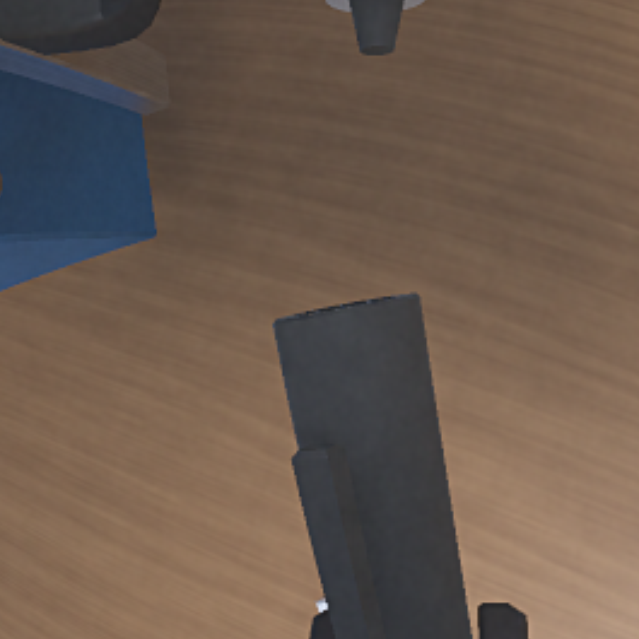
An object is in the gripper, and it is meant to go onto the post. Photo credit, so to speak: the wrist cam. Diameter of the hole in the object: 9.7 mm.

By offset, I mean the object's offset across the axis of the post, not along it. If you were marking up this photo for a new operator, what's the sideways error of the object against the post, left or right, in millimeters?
Left, 3.2 mm
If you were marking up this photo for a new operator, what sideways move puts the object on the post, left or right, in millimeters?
Right, 3.2 mm
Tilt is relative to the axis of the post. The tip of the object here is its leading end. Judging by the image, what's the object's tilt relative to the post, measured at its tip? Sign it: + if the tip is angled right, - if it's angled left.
-6°
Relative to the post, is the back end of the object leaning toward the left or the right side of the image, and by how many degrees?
Toward the right side, 6 degrees
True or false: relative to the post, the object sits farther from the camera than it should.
True
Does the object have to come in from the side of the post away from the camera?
Yes
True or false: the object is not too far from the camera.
False
